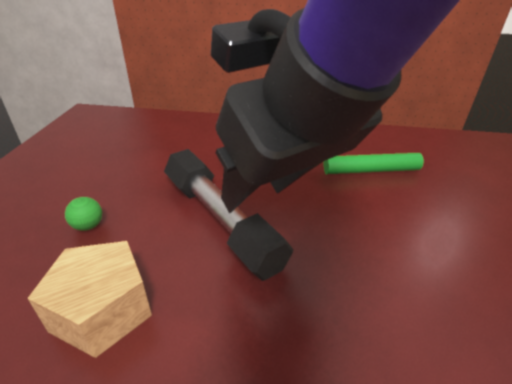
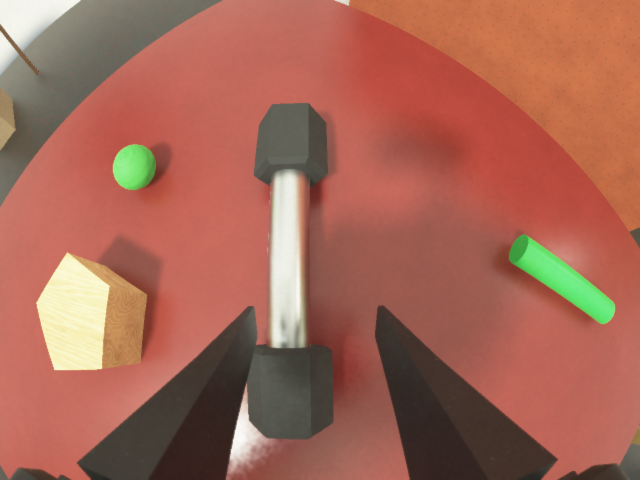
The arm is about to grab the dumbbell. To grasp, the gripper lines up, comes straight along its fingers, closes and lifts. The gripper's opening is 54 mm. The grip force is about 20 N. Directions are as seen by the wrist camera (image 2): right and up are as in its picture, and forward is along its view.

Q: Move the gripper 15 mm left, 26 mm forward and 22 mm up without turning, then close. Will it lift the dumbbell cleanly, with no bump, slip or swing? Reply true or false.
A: false

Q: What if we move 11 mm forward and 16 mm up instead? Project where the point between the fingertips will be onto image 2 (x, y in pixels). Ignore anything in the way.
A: (316, 282)

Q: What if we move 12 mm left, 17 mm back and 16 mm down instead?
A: (285, 369)

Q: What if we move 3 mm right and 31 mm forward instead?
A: (323, 306)

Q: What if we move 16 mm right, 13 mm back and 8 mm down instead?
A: (354, 348)
